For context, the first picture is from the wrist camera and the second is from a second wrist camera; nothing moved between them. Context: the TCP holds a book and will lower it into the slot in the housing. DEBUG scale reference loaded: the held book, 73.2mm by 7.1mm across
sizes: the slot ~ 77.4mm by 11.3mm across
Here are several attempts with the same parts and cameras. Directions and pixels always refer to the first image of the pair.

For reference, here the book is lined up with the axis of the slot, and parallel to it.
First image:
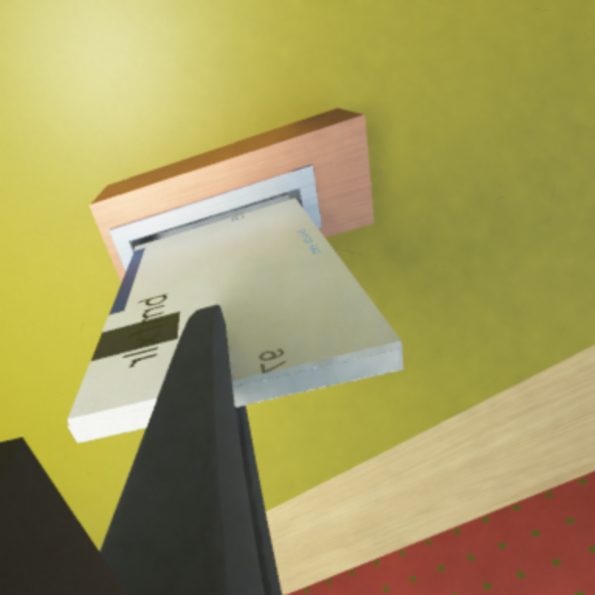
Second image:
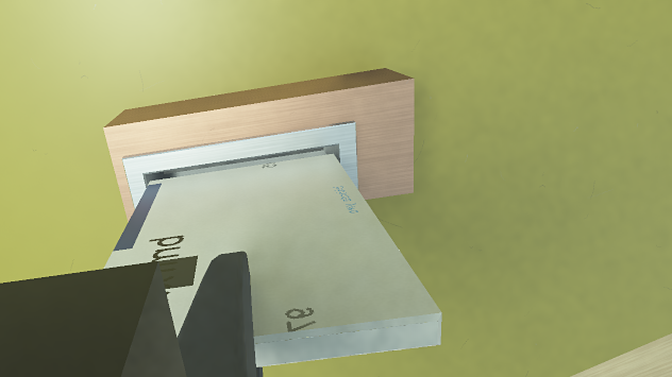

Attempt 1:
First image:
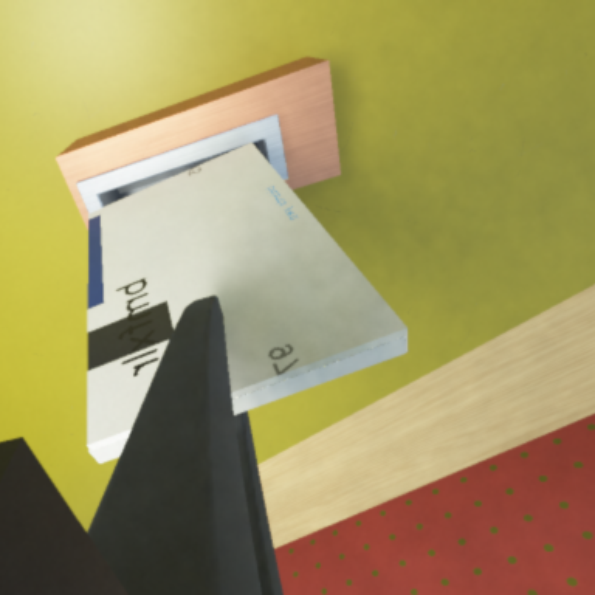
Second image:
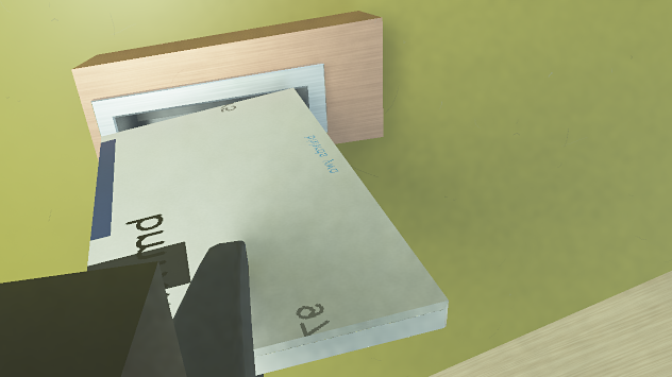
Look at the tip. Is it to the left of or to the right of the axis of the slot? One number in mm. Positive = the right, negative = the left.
-4.2
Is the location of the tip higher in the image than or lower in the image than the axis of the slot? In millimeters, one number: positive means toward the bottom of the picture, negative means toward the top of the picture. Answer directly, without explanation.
-2.0
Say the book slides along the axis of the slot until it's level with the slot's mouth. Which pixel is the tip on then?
(172, 176)
